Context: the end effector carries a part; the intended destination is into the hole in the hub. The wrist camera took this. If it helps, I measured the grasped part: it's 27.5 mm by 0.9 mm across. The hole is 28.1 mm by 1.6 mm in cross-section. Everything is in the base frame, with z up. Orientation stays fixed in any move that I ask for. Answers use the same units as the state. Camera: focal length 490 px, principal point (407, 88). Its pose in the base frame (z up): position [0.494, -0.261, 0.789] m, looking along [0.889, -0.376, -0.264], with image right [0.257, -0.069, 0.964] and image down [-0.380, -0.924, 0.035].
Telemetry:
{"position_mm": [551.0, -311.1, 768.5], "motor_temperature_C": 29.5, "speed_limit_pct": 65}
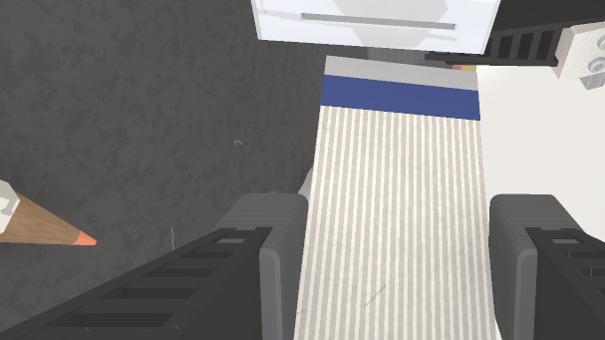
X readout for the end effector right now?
551.0
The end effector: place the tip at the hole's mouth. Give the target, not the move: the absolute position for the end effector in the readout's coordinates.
[554.3, -304.1, 763.6]
